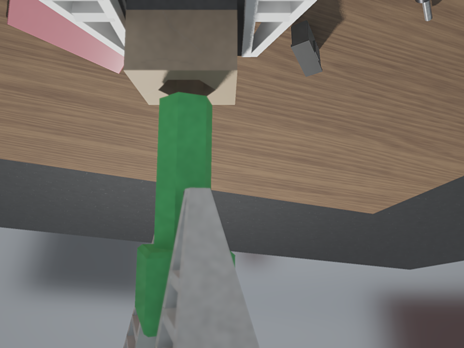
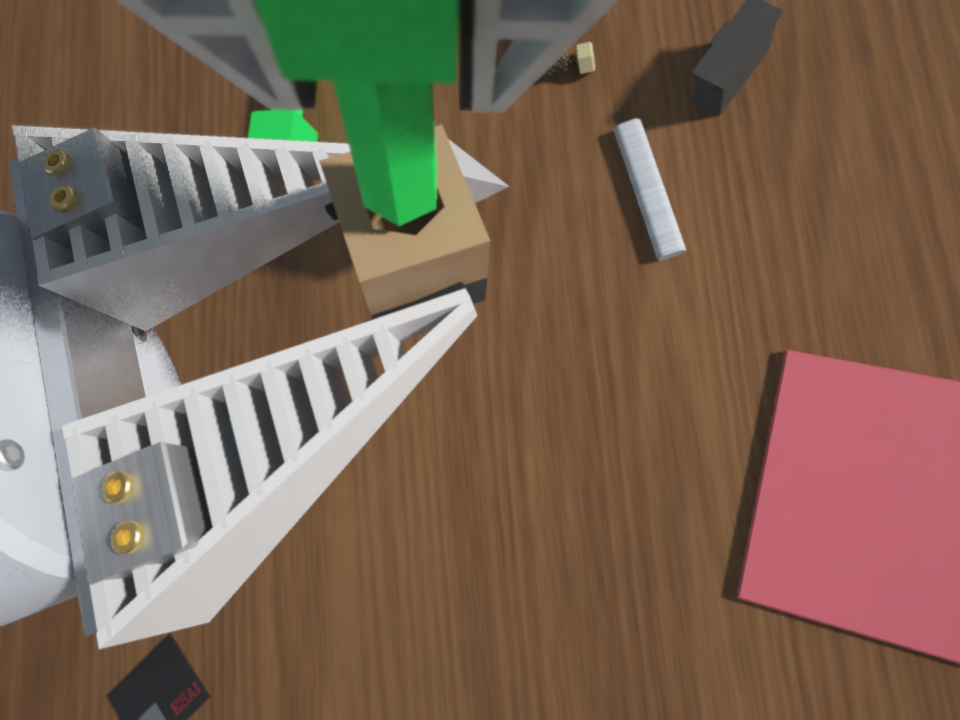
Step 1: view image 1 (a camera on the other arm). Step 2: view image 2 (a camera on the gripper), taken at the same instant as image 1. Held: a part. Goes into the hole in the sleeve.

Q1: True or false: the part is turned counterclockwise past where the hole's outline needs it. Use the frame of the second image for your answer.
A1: False
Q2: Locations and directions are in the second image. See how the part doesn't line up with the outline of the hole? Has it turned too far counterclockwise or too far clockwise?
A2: clockwise
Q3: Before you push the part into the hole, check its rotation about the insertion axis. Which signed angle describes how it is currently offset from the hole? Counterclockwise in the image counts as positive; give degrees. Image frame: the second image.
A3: -21°
